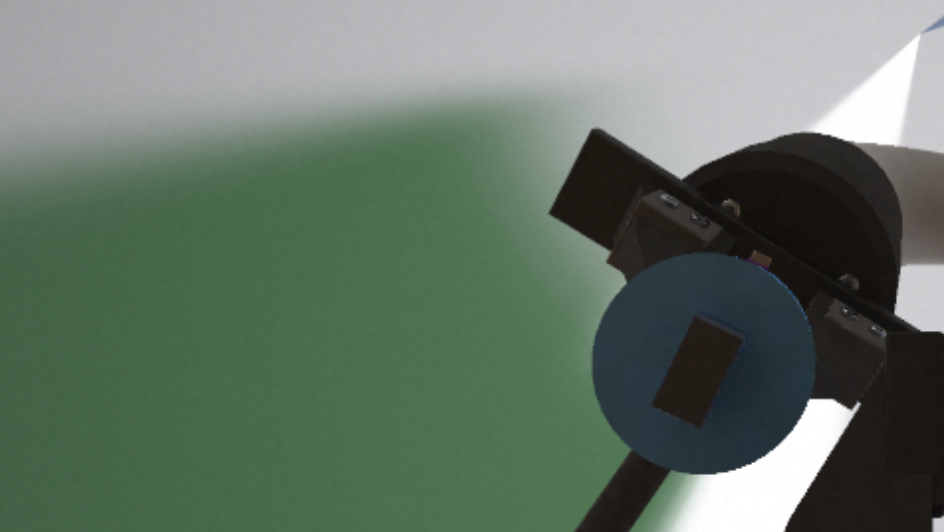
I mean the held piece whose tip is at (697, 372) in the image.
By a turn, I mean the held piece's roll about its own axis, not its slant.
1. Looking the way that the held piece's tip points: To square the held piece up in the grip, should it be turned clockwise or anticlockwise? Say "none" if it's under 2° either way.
Anticlockwise
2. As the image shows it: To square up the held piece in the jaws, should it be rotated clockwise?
Yes
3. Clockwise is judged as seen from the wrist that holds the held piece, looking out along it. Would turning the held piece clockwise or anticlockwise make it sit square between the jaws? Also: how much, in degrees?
5° anticlockwise
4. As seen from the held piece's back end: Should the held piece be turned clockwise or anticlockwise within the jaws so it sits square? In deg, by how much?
5° anticlockwise
